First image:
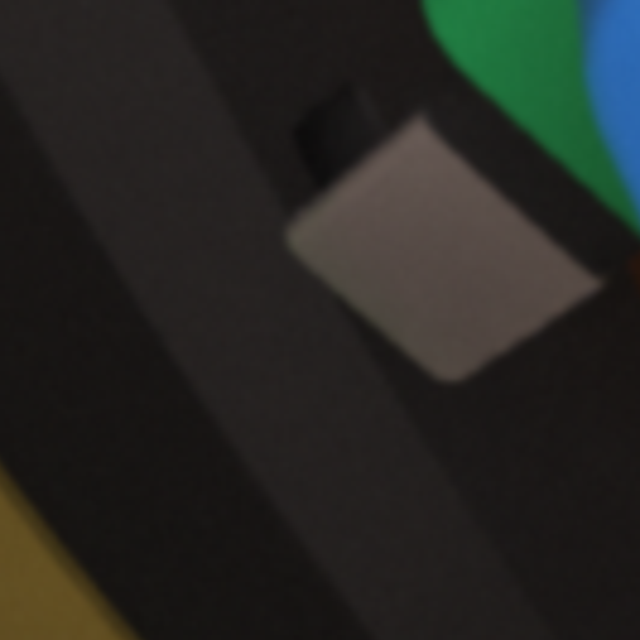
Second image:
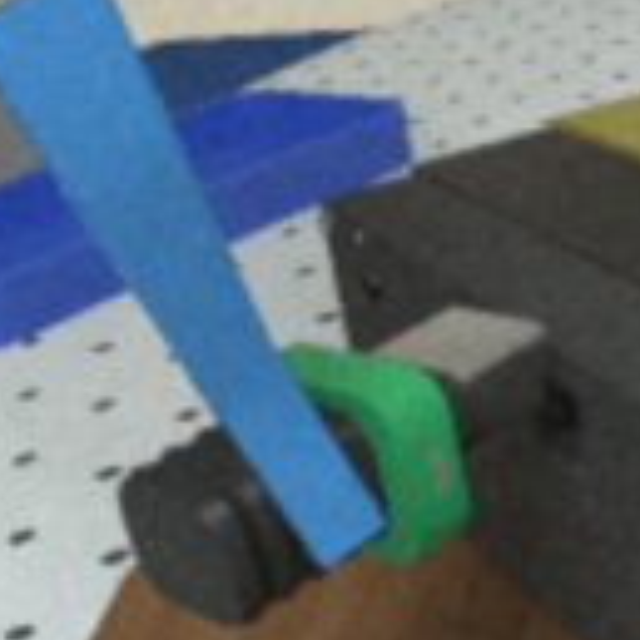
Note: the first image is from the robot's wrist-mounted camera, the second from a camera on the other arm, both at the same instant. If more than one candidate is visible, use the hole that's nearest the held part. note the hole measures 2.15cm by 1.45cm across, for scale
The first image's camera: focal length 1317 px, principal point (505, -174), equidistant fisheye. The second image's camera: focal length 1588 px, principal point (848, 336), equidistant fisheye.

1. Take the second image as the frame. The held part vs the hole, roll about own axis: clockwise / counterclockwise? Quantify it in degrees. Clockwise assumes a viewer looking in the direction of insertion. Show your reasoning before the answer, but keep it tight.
Across its leading end, its midline runs from (496, 315) to (511, 392)
Matched to the hole, that would run from (496, 315) to (510, 392)
So it's rolled about 0°
So: 0°
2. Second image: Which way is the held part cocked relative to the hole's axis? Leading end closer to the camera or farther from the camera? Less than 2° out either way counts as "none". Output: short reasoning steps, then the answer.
If it were straight, the held part would be seen about 70° from end-on
It's seen about 51° from end-on
Its tail end leans 70 - 51 = 19° closer to the camera, so its leading end points farther from the camera
So: Farther
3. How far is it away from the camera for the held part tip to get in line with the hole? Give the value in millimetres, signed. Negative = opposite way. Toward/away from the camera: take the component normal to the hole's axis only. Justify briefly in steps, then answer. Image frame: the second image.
The second image: leading end at (503, 354), hole at (552, 418)
The first image: leading end at (389, 271), hole at (371, 187)
Let g be the gap along the axis, d the offset away from the second image's camera, and s the offset downward in the second image
s ≈ -12.4 mm
In the second image it looks 3.8 mm out along the axis: 0.94 g + 0.35 d + 0.01 s = 3.8
In the first image it looks 8.1 mm across the axis (down is positive): 0.62 d - 0.79 s = 8.1
Solving: g = 5.2 mm, d = -2.7 mm
So: 2.7
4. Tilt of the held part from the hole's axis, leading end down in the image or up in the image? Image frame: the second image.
Up
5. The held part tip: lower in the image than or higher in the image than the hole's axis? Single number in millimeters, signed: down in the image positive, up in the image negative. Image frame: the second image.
-12.4
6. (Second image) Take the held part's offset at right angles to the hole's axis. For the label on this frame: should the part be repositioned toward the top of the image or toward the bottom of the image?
Bottom
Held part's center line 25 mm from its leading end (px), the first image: (575, 126)
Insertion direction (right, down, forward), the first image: [-0.88, 0.33, 0.34]
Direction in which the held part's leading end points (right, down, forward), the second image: [0.51, -0.39, 0.77]
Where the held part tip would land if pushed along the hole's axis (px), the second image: (532, 344)
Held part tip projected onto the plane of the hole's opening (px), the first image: (342, 281)
